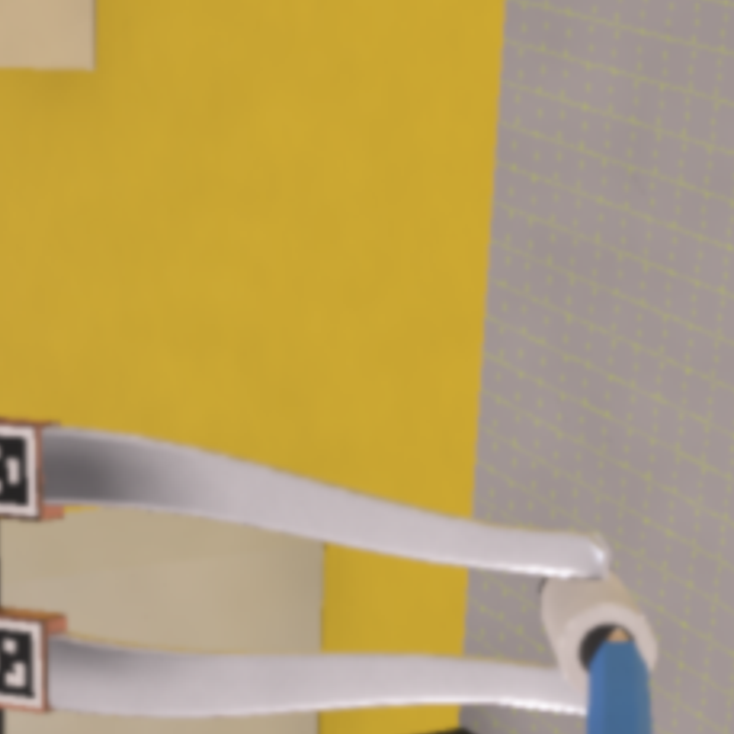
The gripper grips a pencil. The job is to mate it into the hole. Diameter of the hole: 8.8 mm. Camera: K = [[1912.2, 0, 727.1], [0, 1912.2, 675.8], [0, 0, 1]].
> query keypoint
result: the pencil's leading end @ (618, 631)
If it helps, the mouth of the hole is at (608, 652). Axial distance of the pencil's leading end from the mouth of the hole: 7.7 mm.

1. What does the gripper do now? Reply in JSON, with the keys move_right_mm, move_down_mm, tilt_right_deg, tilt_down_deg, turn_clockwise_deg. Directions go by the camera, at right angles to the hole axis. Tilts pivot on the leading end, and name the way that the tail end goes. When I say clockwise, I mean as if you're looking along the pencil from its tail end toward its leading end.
{"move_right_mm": -0.7, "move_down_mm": 4.5, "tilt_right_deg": 6, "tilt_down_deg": -4, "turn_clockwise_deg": 0}
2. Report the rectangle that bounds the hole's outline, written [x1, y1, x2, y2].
[578, 623, 638, 681]
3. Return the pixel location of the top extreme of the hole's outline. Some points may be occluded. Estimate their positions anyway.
(608, 623)
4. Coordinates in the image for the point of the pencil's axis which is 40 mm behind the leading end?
(619, 713)
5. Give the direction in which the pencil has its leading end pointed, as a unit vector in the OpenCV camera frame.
[-0.06, -0.27, 0.96]
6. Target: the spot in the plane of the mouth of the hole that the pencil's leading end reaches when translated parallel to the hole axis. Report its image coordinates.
(613, 622)
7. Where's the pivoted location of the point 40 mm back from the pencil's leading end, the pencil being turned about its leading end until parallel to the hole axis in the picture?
(652, 689)
